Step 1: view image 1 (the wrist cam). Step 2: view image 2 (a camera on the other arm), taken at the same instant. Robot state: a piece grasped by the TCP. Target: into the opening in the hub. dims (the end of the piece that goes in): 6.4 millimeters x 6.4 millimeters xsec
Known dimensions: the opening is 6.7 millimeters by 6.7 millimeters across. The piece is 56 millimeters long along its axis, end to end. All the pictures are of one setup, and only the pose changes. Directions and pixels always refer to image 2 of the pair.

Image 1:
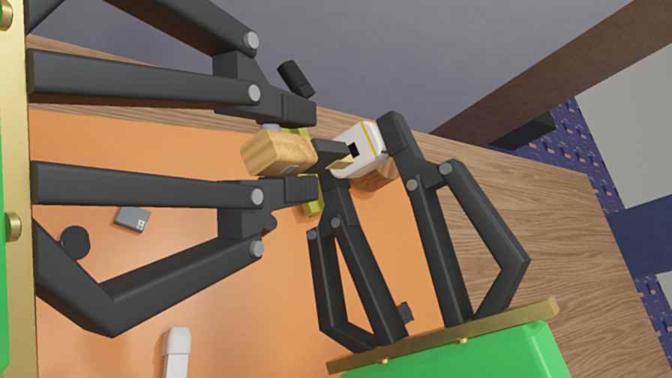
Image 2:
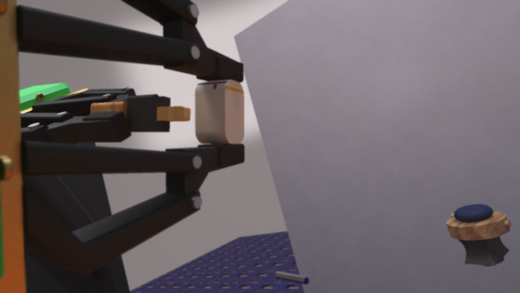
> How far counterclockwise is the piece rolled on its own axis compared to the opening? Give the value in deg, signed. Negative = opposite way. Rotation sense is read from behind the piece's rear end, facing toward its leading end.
3

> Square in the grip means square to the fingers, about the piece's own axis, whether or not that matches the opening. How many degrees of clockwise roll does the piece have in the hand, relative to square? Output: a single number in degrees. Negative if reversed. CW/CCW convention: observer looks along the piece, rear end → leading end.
-27

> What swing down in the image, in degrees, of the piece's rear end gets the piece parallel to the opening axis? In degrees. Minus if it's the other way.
0

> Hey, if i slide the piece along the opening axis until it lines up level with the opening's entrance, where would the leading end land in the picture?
(199, 113)

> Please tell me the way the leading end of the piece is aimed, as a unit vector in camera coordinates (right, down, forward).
[0.92, 0.01, -0.40]

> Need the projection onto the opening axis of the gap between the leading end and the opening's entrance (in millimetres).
6.5 mm

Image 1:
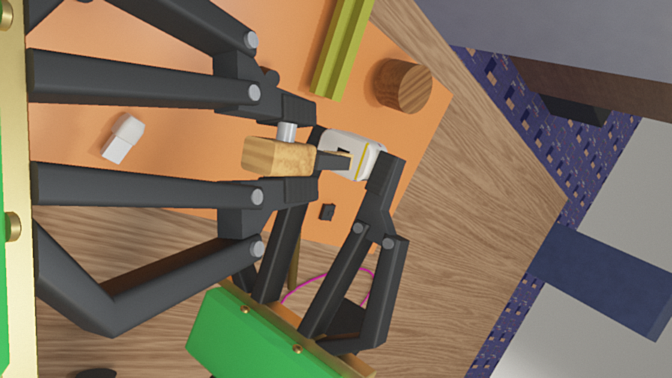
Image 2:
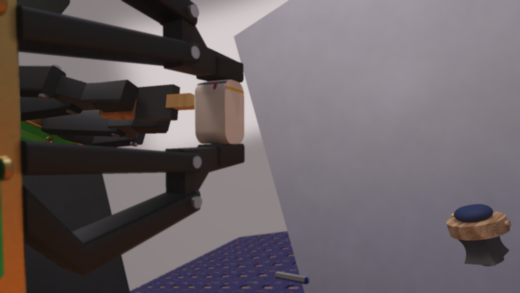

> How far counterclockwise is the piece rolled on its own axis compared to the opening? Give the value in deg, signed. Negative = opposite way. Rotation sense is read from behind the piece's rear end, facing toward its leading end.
8

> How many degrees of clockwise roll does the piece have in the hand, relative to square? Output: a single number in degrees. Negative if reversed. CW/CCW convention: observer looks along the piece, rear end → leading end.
14

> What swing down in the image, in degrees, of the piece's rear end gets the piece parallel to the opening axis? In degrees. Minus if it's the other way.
0

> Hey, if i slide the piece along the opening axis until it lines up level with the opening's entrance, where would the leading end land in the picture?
(203, 100)

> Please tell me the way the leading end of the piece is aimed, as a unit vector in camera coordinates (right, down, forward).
[0.92, 0.01, -0.40]

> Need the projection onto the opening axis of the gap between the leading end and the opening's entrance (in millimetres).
4.3 mm

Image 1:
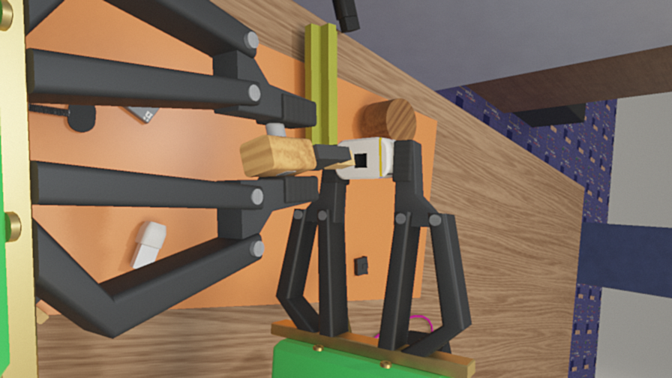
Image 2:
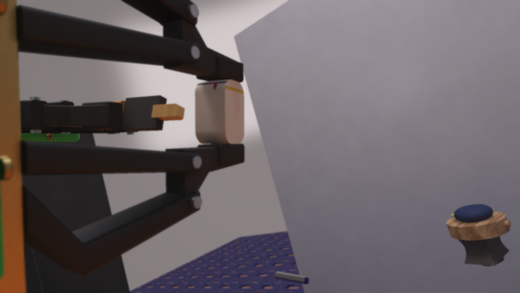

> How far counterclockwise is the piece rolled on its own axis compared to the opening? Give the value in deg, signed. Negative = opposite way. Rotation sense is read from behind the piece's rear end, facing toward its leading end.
14

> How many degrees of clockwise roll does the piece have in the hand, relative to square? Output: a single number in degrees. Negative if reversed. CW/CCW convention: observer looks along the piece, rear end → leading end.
-14

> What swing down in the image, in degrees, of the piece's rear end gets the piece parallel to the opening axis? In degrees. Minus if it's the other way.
0

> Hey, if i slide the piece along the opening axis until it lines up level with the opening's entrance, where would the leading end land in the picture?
(203, 110)

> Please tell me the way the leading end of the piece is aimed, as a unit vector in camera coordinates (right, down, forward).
[0.92, 0.00, -0.39]

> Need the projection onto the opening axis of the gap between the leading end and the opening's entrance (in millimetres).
13.0 mm

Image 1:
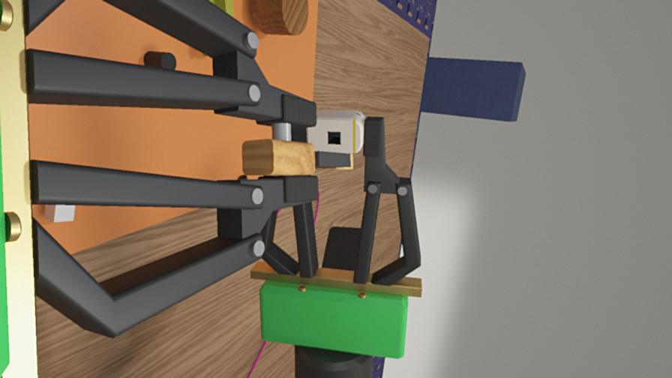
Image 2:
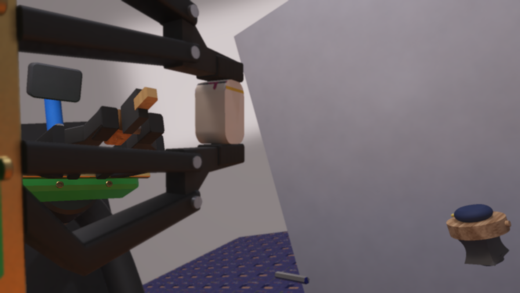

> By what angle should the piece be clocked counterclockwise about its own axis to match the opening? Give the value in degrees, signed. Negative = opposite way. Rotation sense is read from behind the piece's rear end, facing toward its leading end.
-9

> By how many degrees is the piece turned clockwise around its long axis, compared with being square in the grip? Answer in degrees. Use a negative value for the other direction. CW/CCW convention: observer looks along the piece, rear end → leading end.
0

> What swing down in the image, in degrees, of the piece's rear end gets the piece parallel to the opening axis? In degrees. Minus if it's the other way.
-24

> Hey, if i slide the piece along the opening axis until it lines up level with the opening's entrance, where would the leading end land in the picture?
(203, 88)

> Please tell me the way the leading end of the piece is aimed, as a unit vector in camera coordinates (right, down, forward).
[0.65, -0.35, -0.67]

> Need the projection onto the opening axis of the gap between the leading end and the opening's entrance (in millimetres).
30.1 mm

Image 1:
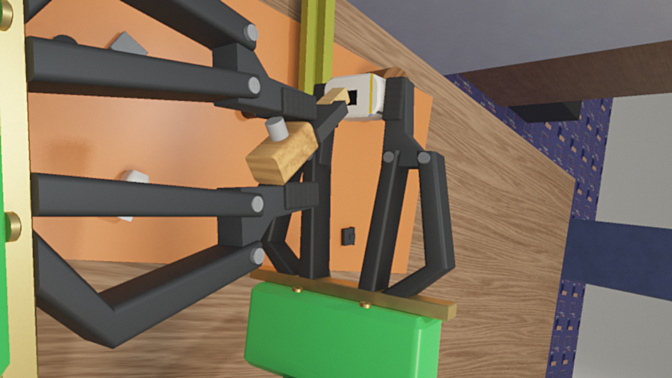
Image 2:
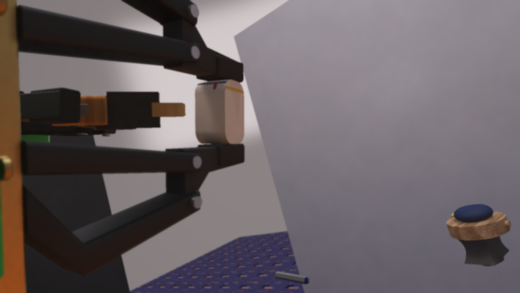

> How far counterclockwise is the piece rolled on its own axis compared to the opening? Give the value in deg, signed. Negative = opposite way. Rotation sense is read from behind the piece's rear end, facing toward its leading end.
-2

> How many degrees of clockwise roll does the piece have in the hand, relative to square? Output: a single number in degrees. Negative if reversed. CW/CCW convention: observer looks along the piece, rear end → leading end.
6

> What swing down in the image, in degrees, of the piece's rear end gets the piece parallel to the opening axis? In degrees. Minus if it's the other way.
2

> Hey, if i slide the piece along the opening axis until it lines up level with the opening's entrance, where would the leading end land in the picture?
(203, 108)

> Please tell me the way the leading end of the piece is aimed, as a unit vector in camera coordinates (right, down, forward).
[0.98, -0.03, 0.20]

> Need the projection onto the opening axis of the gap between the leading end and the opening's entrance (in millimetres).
10.5 mm
